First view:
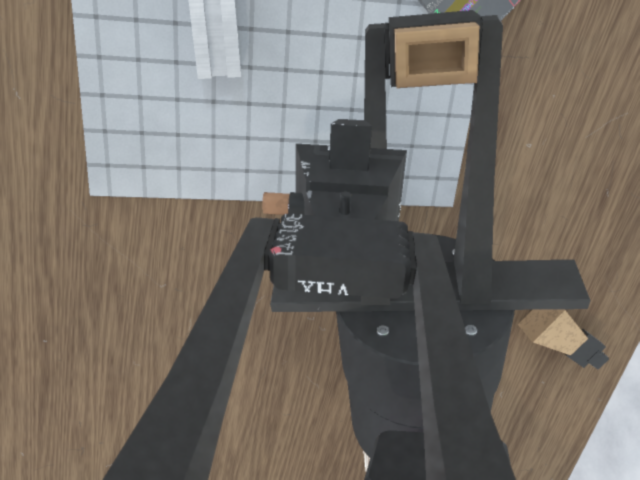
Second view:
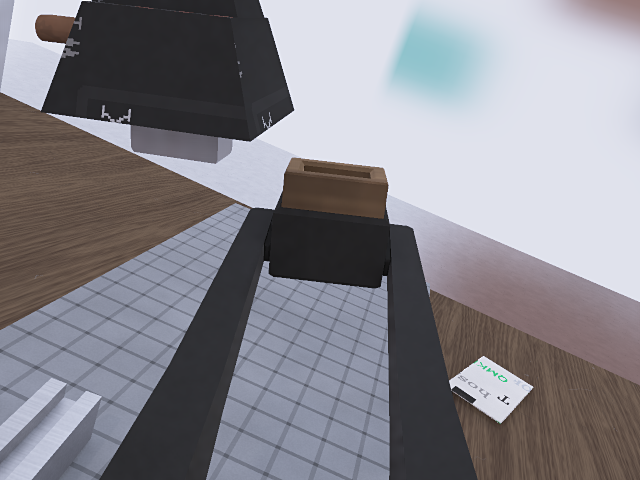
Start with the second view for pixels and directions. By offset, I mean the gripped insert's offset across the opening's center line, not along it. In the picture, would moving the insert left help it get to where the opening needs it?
No
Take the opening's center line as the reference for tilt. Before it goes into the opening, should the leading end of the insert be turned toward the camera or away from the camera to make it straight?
toward
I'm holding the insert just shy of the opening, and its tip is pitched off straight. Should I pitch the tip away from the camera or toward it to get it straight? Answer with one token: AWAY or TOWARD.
TOWARD
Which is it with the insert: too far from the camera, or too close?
Too close to the camera, 28.7 mm.
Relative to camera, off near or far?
Near
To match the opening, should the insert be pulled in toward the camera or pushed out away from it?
Pushed out
